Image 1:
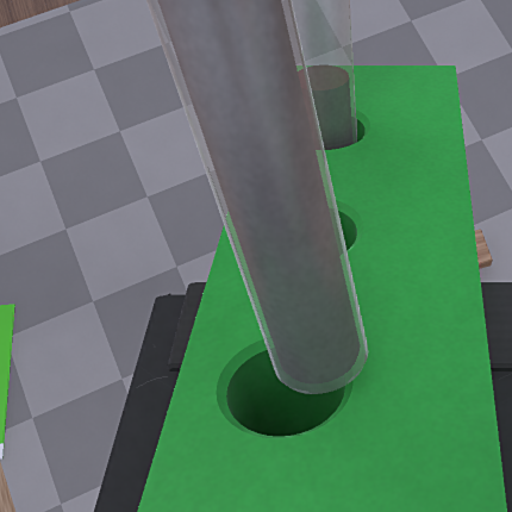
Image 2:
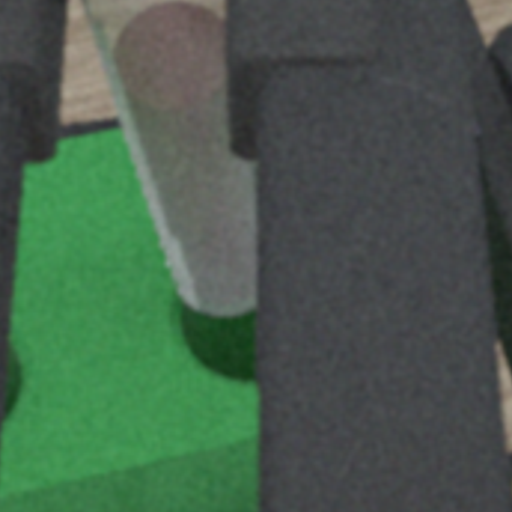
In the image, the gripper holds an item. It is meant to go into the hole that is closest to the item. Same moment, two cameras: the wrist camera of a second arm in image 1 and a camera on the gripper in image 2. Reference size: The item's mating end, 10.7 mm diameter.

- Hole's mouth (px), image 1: (285, 382)
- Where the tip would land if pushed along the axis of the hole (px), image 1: (324, 374)
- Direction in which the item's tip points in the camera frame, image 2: [0.05, 0.52, 0.85]
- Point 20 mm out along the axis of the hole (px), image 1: (258, 243)
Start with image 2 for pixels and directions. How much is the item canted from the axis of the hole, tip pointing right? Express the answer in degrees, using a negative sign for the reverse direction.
4
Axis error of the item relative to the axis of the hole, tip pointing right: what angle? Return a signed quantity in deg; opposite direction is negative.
4
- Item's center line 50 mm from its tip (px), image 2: (164, 17)
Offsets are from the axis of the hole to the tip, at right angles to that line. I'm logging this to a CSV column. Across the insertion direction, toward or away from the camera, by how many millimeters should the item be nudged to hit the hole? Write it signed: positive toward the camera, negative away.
4.1
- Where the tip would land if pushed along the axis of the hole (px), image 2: (227, 275)
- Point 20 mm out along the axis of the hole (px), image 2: (246, 202)
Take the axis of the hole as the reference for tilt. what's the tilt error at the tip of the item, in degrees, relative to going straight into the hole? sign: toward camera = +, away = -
-8°
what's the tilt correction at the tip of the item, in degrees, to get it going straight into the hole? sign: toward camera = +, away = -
+8°
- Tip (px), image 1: (323, 363)
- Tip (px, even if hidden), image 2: (226, 265)
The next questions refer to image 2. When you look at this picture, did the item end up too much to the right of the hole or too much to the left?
left
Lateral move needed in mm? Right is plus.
2.0 mm
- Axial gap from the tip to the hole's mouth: 0.19 cm
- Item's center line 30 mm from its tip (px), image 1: (251, 107)
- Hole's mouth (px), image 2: (250, 311)
